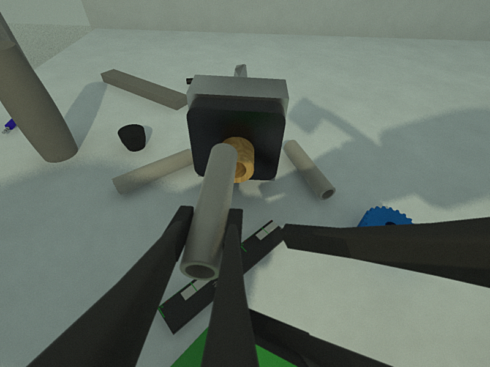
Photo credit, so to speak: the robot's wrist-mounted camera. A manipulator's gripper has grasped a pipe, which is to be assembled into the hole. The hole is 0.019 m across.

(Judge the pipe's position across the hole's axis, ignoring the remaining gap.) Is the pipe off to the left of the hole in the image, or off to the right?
It's off to the left.
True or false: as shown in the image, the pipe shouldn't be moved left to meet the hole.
True
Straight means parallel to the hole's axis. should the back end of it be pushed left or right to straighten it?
right
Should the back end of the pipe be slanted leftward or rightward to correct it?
It should be slanted rightward.
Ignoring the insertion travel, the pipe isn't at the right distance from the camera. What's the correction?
Move it farther from the camera.
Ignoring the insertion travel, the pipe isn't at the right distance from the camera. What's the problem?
It's too close to the camera.
